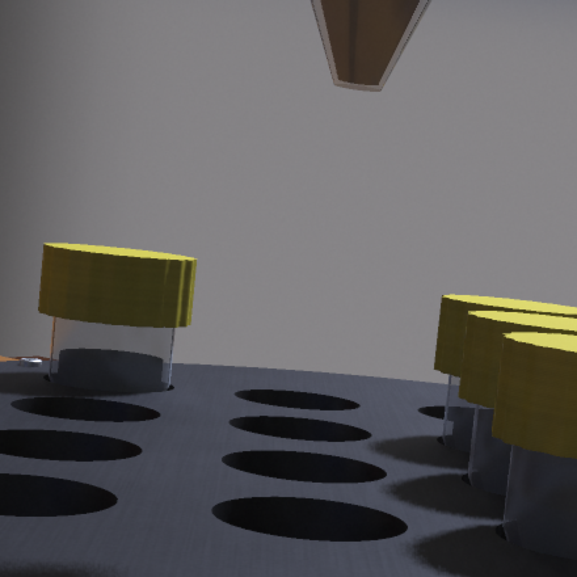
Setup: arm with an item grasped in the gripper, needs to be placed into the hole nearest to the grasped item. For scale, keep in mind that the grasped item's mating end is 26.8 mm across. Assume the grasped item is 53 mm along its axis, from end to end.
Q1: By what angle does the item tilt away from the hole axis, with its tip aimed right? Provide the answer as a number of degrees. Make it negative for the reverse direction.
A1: -0.8
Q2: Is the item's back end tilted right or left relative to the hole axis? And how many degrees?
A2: 0.8 degrees right
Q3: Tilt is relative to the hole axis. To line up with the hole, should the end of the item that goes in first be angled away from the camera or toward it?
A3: away
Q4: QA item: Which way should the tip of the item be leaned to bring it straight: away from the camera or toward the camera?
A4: The tip should be leaned 1.8° away from the camera.
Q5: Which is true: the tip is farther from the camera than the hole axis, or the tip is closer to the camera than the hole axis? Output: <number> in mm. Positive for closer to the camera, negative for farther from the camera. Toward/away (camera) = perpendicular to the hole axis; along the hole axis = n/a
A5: 4.0
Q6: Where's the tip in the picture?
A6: (357, 87)
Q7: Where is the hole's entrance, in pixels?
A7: (310, 517)
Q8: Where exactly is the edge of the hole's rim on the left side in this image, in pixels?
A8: (211, 508)
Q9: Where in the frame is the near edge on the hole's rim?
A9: (307, 539)
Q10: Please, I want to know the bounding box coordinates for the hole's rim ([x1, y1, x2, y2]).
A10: [211, 496, 407, 541]
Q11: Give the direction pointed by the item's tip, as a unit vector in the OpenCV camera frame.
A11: [-0.12, 0.99, 0.06]
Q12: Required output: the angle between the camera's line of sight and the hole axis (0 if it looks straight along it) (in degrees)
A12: 77.9
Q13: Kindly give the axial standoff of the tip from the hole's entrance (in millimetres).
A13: 62.9
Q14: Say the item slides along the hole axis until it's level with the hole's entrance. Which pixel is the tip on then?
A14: (312, 523)
